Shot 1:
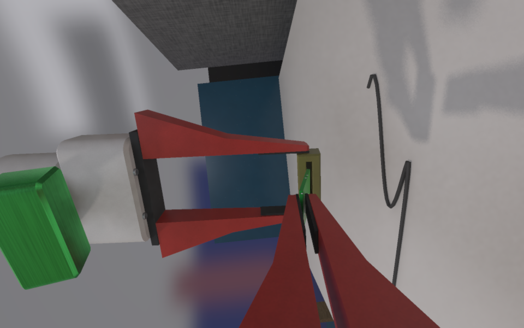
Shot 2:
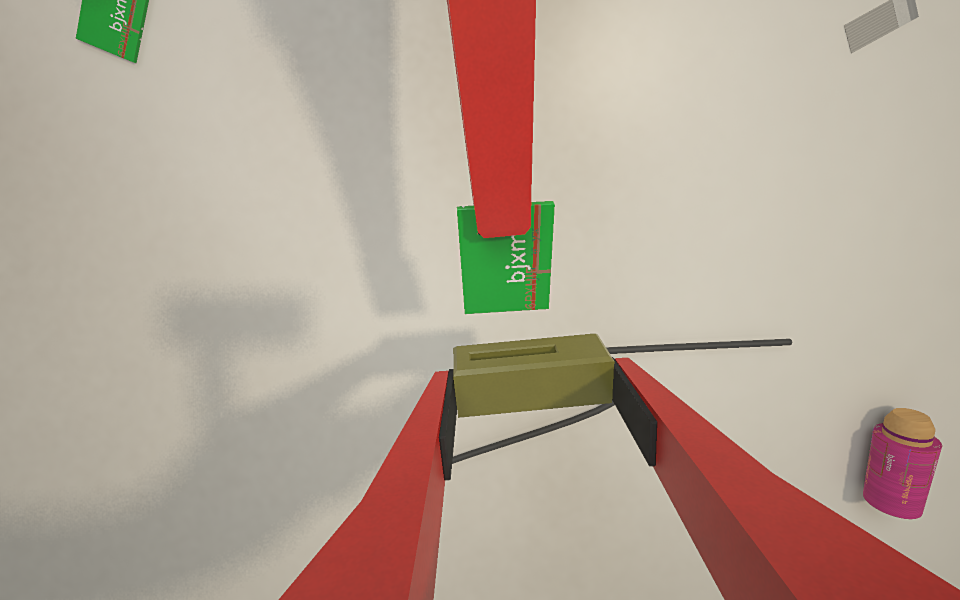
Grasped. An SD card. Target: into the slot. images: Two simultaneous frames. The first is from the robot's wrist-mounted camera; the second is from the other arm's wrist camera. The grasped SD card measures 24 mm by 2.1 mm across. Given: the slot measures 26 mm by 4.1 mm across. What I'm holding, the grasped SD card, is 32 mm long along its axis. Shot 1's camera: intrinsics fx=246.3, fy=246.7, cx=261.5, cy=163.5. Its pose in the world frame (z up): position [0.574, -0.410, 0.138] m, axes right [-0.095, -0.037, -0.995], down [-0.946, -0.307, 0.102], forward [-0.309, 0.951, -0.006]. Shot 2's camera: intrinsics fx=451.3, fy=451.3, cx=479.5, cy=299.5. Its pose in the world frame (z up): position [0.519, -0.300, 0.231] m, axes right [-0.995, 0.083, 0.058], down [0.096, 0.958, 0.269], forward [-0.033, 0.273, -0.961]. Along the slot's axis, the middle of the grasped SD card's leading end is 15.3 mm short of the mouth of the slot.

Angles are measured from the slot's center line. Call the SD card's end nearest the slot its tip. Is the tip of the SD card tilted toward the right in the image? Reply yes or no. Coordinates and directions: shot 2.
no

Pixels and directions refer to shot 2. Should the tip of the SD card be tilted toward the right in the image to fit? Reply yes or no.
yes

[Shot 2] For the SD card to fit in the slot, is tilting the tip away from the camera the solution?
No

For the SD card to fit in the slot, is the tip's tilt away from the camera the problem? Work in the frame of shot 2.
Yes
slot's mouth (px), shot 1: (309, 179)
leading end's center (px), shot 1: (308, 185)
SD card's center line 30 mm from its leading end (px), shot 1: (301, 208)
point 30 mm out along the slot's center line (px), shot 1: (313, 197)
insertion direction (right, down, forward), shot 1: [0.11, -0.32, 0.94]
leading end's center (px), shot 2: (506, 309)
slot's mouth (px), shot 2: (513, 352)
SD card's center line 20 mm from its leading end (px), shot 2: (505, 248)
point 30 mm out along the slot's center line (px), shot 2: (508, 258)
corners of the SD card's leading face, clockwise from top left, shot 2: (464, 310), (547, 305), (548, 309), (464, 314)
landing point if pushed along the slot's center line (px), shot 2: (509, 355)
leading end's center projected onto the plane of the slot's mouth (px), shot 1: (307, 177)

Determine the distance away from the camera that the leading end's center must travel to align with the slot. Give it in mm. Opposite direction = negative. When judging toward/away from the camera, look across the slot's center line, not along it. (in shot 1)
1.7

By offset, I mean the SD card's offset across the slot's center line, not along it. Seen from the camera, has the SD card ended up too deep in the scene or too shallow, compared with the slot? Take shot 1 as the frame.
Too shallow
